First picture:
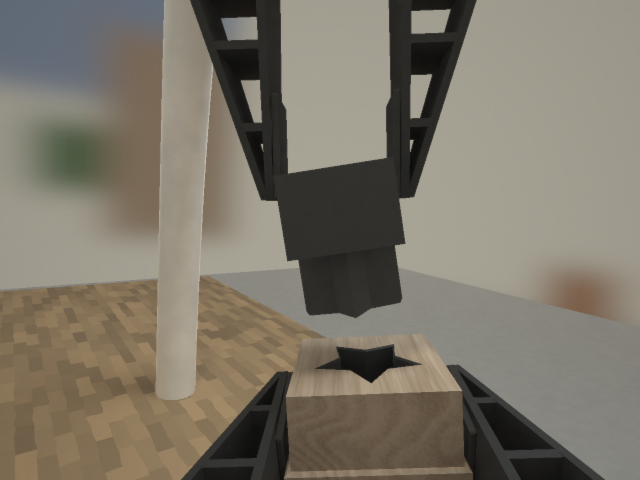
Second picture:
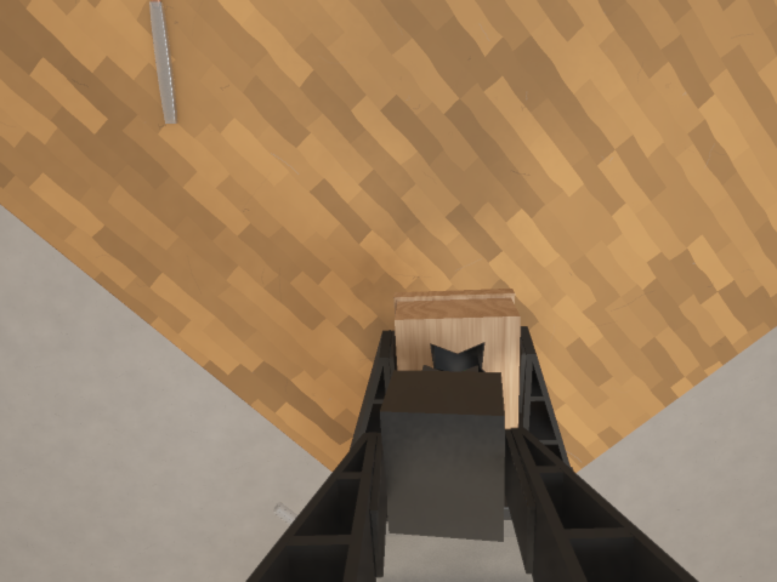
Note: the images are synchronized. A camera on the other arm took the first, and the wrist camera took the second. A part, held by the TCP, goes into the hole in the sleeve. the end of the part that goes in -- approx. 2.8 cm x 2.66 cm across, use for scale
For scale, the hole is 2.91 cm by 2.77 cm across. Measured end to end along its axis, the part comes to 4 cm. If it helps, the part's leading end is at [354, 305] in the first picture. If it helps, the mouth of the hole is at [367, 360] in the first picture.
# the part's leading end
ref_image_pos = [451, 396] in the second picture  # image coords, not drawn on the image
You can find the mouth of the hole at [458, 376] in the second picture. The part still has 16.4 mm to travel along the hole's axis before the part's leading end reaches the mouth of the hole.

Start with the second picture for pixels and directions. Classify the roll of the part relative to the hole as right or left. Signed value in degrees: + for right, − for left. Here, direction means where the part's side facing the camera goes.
0

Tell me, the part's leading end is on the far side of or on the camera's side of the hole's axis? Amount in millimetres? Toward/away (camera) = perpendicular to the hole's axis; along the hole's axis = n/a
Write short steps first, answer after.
The second picture: leading end at [451, 396], hole at [458, 376]
The first picture: leading end at [354, 305], hole at [367, 360]
Let g be the gap along the axis, d the offset away from the second picture's camera, and s the offset to the right in the second picture
s ≈ -2.9 mm
In the second picture it looks 6.2 mm out along the axis: 0.47 g + 0.88 d + 0.02 s = 6.2
In the first picture it looks 15.7 mm out along the axis: 0.93 g - 0.36 d + 0.04 s = 15.7
Solving: g = 16.4 mm, d = -1.6 mm
=> 1.6 mm to the camera's side

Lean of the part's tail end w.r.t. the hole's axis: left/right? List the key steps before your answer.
Leading end at [451, 396]
30 mm back along its center line: [445, 453]
If it were straight, that would be at [456, 453]
The difference has a component of 10.8 px left
At about 3.71 px/mm, that's 10.8 / 3.71 = 2.9 mm
Its tail end leans asin(2.9 / 30) = 6° that way, so its leading end points right
=> Left
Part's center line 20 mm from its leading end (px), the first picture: [344, 240]
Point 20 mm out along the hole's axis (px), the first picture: [364, 294]
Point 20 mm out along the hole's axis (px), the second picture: [461, 405]
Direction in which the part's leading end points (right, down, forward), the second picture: [0.16, -0.31, 0.94]
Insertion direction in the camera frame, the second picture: [0.06, -0.31, 0.95]
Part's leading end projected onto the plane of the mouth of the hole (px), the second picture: [449, 372]
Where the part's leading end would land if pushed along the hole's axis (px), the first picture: [357, 358]
